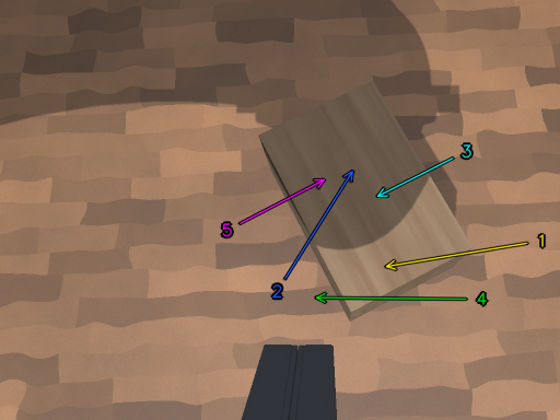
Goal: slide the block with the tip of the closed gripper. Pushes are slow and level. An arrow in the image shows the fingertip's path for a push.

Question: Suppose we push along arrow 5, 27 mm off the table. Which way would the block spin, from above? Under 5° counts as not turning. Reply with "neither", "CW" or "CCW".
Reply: CW
